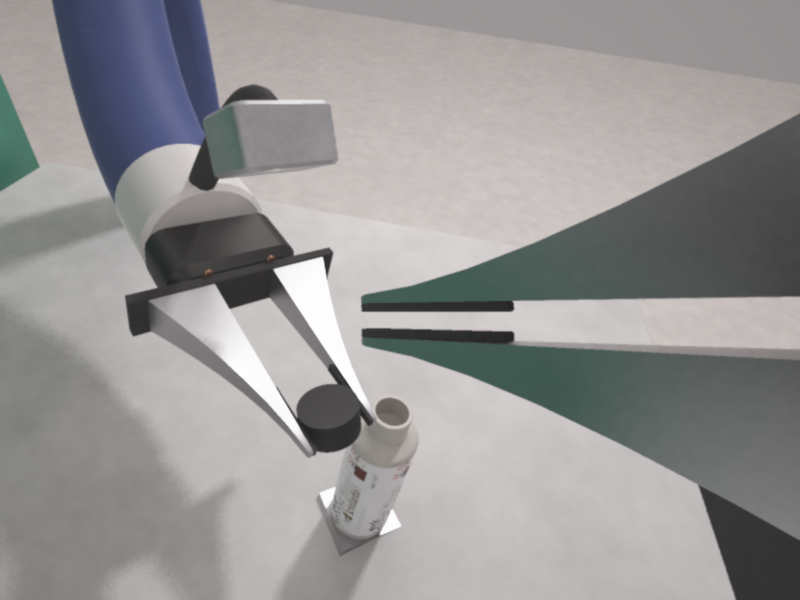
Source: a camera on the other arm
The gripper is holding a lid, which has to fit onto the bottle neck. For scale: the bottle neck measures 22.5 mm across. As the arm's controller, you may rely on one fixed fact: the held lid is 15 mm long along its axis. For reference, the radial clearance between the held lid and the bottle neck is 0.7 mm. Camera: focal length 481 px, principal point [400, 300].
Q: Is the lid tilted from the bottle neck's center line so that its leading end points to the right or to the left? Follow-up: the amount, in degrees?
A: right, 14°
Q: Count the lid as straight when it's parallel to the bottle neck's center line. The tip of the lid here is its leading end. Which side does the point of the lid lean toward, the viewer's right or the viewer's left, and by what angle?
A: The viewer's right, 14°
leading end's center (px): [331, 428]
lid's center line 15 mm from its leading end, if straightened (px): [335, 408]
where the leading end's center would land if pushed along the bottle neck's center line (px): [328, 443]
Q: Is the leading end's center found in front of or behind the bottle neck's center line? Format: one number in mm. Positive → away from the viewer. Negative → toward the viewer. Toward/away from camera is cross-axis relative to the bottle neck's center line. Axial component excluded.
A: -29.3
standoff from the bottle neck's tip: 11.6 mm
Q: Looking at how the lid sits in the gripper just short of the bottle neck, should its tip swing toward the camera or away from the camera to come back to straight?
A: Its tip should swing 4° away from the camera.
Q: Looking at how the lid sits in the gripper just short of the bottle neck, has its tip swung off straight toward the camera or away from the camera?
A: Its tip has swung 4° toward the camera.
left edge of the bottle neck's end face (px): [372, 405]
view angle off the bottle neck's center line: 40°
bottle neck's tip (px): [392, 411]
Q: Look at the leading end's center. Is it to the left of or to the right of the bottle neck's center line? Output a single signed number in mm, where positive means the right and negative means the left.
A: -26.7
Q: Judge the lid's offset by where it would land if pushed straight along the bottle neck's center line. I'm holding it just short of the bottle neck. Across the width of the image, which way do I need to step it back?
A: To the right.
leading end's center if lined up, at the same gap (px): [397, 397]
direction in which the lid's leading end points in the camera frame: [0.02, 0.84, 0.54]
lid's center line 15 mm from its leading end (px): [328, 405]
